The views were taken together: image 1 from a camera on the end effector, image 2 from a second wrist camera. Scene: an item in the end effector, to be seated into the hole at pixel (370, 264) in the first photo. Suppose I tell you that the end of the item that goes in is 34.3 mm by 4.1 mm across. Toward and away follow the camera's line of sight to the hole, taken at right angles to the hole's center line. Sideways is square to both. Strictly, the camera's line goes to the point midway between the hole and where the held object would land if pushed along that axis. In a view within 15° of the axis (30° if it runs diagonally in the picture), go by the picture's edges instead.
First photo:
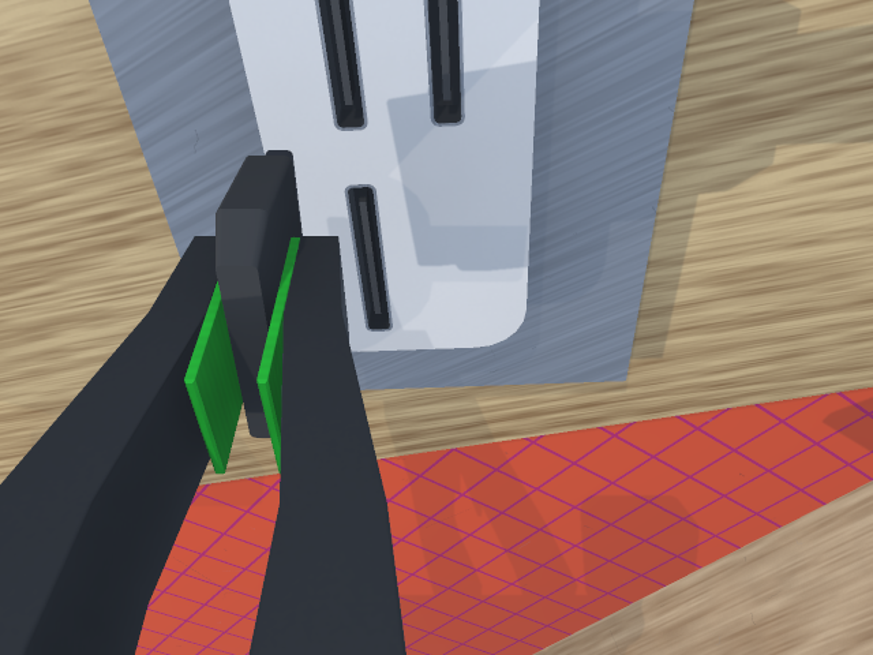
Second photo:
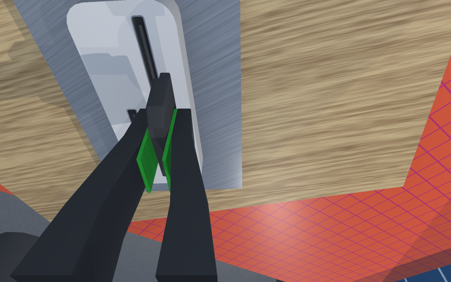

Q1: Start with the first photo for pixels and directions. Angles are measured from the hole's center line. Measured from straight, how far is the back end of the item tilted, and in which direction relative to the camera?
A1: 6°, toward the camera
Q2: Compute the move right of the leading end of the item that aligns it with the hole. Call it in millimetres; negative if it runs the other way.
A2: 14.1
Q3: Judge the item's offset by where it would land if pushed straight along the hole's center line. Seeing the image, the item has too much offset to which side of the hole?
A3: The left
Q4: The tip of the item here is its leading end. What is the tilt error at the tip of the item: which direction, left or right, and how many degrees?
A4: Right, 3°
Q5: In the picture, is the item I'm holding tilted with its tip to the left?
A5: No
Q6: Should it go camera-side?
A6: No.
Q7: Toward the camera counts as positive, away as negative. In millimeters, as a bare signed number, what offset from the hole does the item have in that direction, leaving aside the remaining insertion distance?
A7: 12.8
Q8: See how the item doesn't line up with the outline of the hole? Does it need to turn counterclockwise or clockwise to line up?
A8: counterclockwise
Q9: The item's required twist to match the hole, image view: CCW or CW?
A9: CCW
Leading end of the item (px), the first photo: (292, 247)
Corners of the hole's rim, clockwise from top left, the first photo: (347, 187), (372, 186), (390, 328), (368, 329)
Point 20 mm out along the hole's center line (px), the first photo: (363, 334)
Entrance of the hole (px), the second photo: (147, 56)
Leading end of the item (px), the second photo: (171, 104)
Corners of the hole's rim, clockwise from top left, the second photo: (131, 16), (142, 16), (160, 89), (151, 89)
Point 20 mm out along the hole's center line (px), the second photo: (136, 78)
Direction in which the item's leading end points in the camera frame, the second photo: [-0.02, -0.75, 0.66]
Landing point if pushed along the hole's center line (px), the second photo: (176, 86)
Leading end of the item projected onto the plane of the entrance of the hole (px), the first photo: (304, 195)
